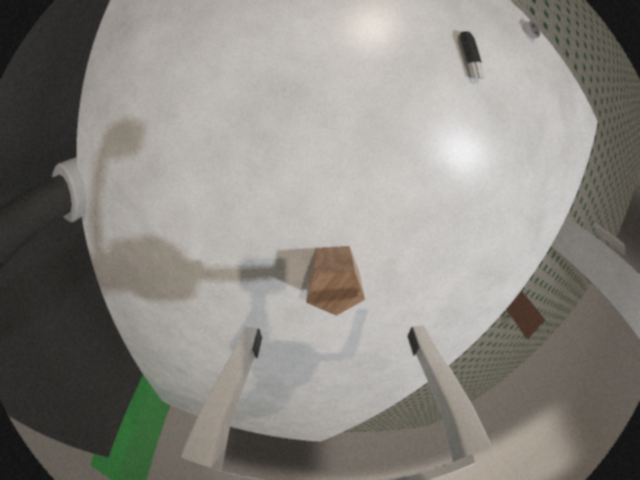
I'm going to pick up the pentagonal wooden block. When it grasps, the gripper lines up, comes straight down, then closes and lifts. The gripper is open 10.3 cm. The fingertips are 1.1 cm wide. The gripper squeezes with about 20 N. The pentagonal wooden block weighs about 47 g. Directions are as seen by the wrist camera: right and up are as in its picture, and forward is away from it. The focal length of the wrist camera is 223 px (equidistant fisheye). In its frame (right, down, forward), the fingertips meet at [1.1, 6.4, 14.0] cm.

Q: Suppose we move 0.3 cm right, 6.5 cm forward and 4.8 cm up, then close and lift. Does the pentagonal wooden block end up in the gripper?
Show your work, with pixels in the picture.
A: Open fingertips: [279, 257] and [388, 257]
Their height above the table: 1.2 cm
Way in: clear.
The fingers overlap it by 3.1 cm from their tips.
Width at the pads: 3.9 cm
Once gripped, the pads press on it about 20° from head-on.
Weight: about 47 g
Center of mass: [334, 279], 2.0 cm horizontally from the middle of where it's gripped
The pads can hold that.
Answer: Yes.
